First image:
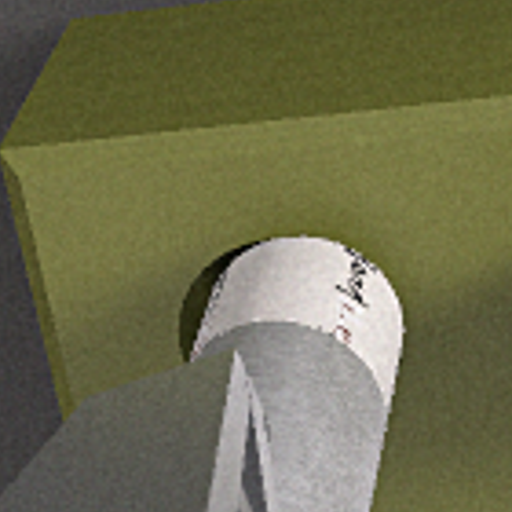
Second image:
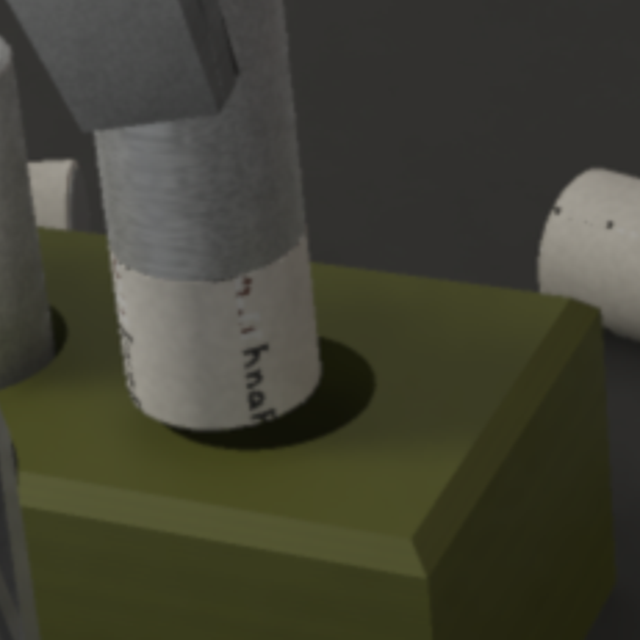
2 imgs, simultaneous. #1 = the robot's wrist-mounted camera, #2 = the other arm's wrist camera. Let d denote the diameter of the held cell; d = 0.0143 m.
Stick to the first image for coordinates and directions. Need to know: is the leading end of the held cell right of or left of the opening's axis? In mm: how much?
right, 0.8 mm

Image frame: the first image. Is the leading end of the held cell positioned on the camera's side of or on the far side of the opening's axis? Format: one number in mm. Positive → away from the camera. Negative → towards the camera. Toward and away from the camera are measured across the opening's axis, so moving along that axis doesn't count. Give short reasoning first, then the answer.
The first image: leading end at (306, 321), opening at (289, 339)
The second image: leading end at (224, 381), opening at (263, 389)
Let g be the gap along the axis, d the offset away from the first image's camera, and s the offset to the right in the first image
s ≈ 0.8 mm
In the first image it looks -1.6 mm out along the axis: 0.51 g + 0.86 d = -1.6
In the second image it looks 0.9 mm out along the axis: 0.85 g + 0.34 d + 0.4 s = 0.9
Solving: g = 1.9 mm, d = -3.0 mm
So: -3.0
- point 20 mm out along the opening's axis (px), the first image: (249, 486)
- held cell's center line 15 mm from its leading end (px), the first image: (277, 428)
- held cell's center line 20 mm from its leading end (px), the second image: (196, 144)
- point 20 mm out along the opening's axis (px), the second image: (237, 154)
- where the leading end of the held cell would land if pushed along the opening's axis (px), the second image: (227, 402)
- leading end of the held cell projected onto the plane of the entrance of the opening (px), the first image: (309, 309)
